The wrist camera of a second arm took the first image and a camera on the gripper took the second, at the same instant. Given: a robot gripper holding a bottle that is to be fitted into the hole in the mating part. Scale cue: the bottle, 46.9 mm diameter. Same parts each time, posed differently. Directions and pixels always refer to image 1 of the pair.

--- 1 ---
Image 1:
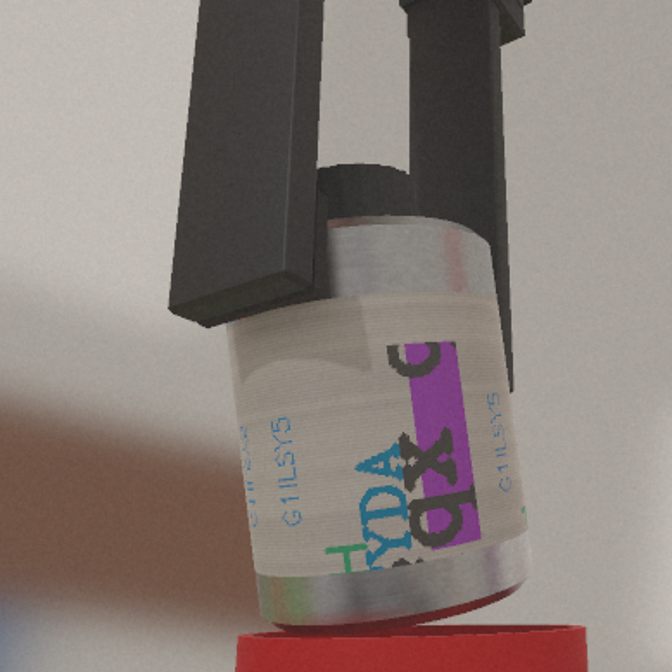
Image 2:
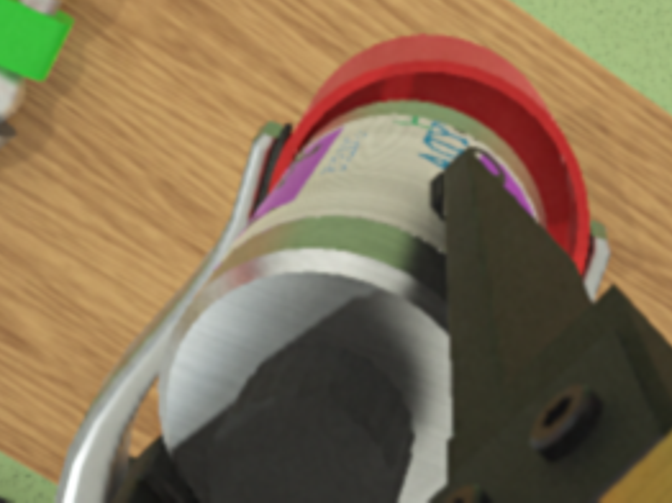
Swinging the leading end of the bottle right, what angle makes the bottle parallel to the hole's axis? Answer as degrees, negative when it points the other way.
-8
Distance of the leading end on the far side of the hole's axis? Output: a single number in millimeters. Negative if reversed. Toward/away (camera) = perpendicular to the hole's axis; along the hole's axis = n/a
0.3
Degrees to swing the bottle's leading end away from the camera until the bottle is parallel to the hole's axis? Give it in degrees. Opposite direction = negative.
-13

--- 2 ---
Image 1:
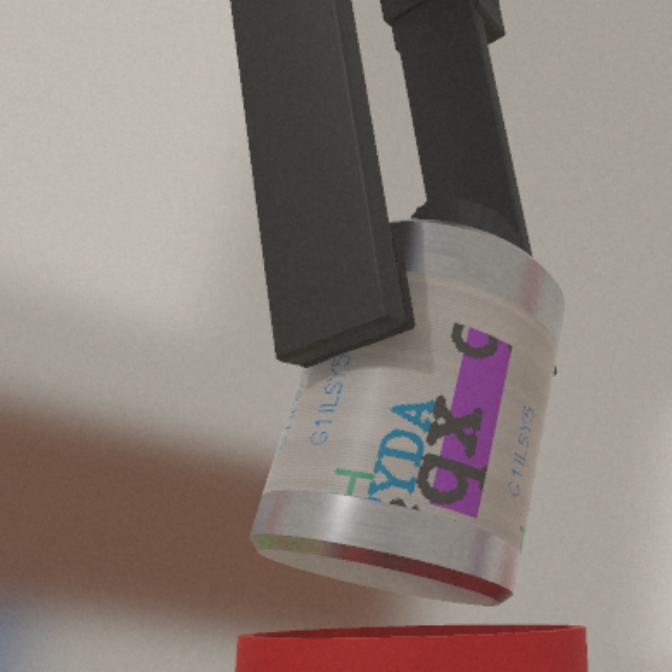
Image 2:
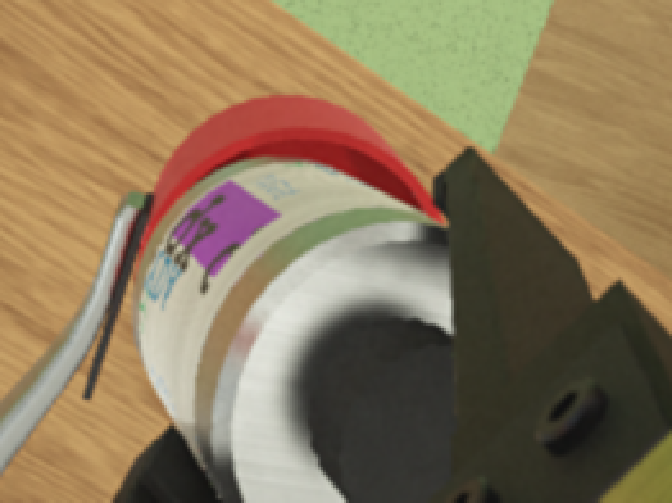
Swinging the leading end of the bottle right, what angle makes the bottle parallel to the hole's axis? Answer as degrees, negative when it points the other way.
13
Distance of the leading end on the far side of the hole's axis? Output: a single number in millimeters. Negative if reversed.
1.1
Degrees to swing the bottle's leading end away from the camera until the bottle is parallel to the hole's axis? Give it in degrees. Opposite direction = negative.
3

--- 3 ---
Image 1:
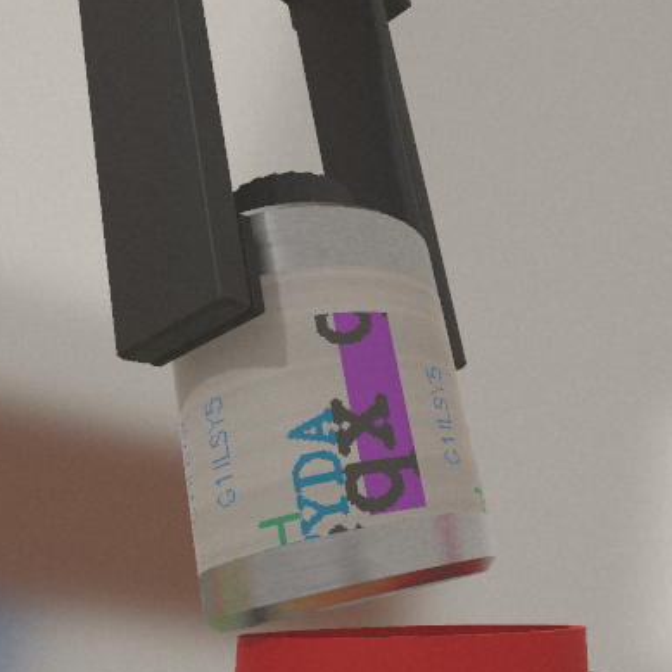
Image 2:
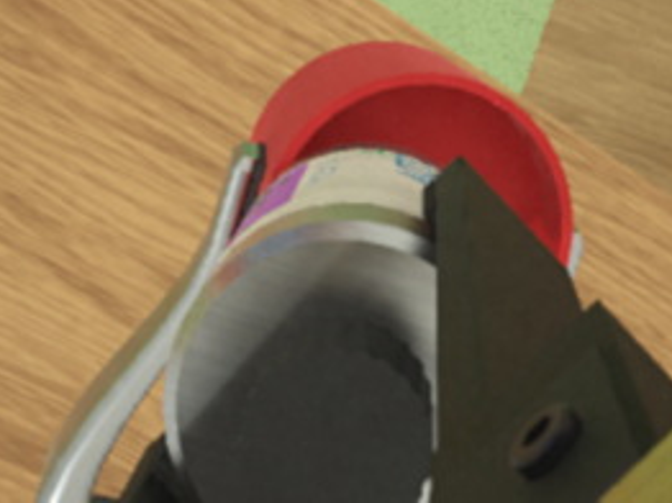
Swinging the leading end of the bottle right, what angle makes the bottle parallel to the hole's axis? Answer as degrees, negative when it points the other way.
-12
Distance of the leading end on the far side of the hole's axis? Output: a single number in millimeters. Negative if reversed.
-6.9
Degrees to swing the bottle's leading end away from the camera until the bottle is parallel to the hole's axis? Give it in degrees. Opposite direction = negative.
0

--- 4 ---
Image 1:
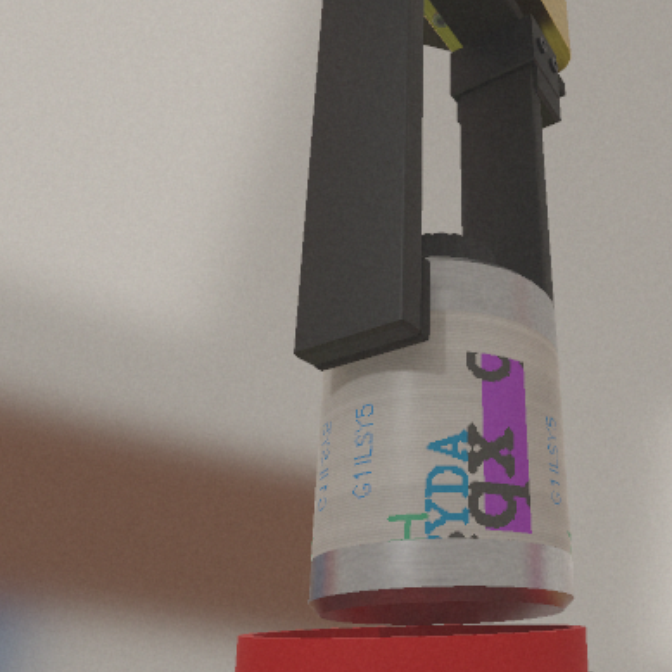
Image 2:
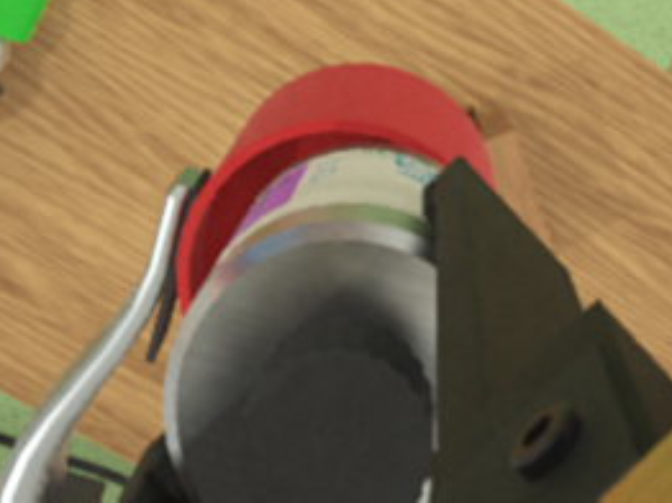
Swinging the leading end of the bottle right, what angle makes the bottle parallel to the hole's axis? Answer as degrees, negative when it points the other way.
0
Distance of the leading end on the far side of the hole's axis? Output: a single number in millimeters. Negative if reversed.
3.2
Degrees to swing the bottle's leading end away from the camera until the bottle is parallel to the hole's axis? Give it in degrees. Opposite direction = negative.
6

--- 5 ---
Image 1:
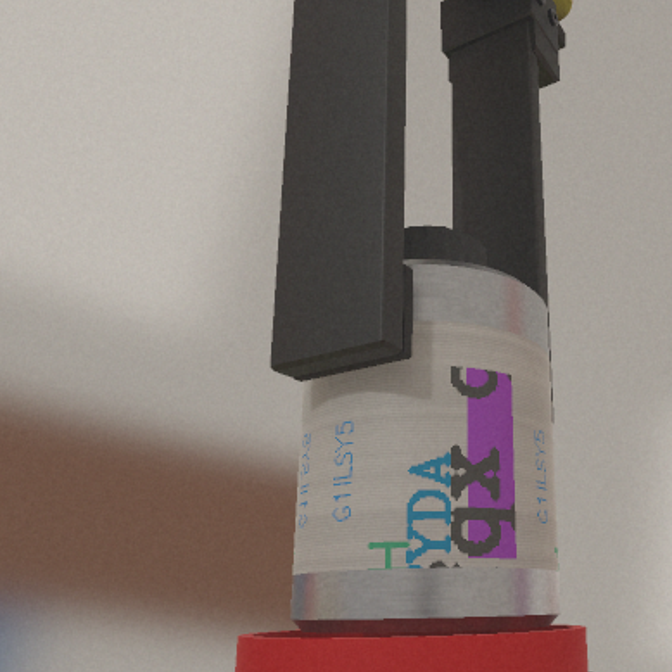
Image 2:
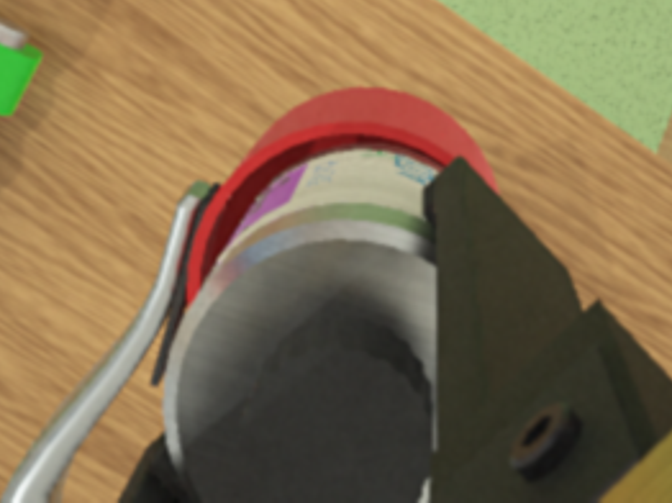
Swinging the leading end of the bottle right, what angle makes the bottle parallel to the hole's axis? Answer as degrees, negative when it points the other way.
0
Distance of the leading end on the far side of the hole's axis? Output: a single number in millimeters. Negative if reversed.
2.7
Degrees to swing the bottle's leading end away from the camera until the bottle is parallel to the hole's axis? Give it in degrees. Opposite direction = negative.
0

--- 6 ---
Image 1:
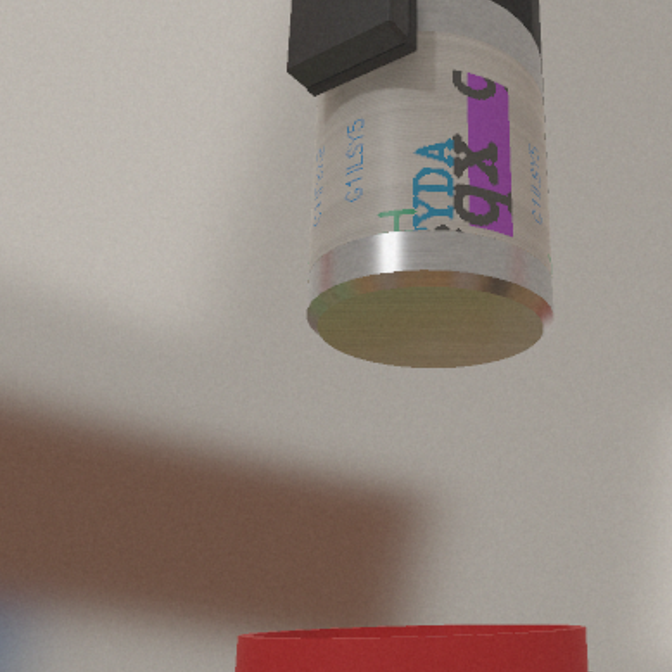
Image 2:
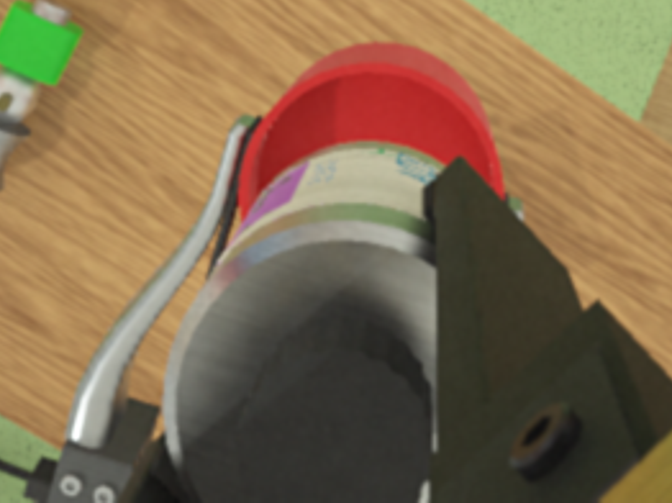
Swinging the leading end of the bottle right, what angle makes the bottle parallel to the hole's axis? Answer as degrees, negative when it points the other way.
0
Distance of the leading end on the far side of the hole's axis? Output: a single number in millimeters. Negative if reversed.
-1.1
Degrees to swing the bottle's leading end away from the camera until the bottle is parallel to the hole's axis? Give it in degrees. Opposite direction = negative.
0
